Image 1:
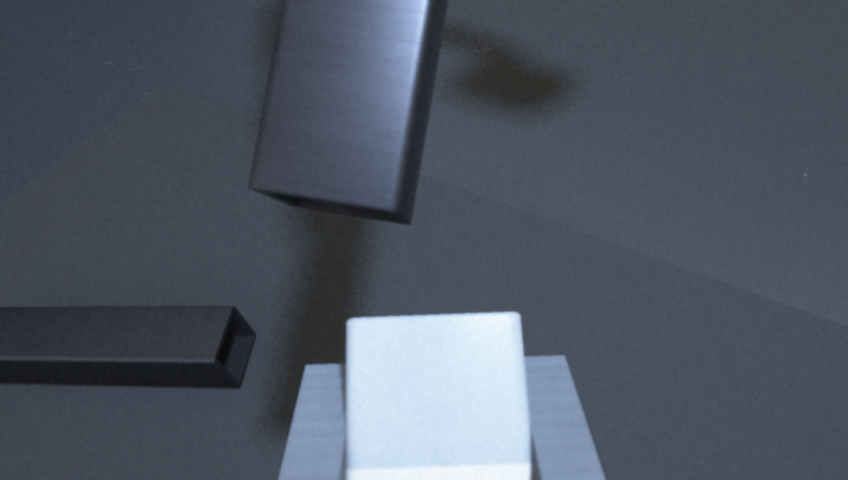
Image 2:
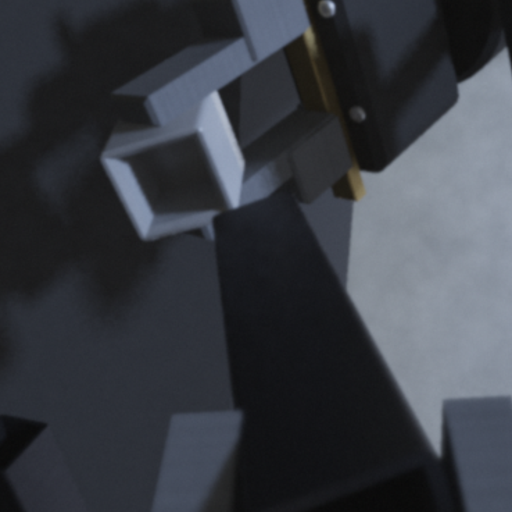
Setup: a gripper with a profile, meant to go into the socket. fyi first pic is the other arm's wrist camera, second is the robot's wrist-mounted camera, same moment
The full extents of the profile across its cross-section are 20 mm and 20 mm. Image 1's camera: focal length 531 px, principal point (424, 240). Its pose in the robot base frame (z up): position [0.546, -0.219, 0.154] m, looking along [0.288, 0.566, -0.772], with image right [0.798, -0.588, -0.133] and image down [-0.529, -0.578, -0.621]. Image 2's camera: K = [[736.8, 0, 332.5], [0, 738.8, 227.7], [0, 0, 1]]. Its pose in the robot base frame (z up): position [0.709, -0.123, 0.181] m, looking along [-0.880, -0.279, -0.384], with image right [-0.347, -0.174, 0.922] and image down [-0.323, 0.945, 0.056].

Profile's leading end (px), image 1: (338, 208)
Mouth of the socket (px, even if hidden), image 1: (433, 325)
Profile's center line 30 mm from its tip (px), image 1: (373, 8)
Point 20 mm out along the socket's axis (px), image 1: (429, 216)
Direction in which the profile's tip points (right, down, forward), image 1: [-0.16, 0.99, -0.05]
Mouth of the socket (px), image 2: (169, 187)
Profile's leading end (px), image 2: (264, 240)
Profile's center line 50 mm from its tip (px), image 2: (293, 329)
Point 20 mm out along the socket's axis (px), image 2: (156, 230)
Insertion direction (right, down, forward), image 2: [-0.03, -0.53, 0.85]
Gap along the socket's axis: 14.7 mm
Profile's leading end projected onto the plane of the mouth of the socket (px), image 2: (267, 208)
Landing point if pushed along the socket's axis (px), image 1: (337, 310)

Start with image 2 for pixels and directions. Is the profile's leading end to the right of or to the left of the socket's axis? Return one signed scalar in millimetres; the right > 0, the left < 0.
24.7

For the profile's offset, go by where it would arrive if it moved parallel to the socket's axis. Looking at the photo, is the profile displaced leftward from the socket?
No

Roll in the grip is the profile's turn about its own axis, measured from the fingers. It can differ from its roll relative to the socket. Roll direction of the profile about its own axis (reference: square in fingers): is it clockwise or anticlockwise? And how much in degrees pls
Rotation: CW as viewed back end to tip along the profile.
Anticlockwise, 13.8°

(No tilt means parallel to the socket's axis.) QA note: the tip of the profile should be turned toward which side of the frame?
Right

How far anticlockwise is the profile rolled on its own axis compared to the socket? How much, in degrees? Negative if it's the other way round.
-0.9

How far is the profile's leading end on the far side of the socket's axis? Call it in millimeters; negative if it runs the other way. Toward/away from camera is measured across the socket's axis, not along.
0.7

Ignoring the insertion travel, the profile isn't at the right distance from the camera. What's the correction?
Bring it closer to the camera.

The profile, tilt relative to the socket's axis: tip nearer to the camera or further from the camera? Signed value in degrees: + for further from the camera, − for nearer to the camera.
16.6

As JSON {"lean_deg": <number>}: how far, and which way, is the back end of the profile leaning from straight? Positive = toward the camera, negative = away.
{"lean_deg": 16.6}

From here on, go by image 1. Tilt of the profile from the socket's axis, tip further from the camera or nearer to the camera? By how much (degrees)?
Further, 13.8°

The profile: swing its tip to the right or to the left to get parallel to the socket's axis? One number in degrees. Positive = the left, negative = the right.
-10.6
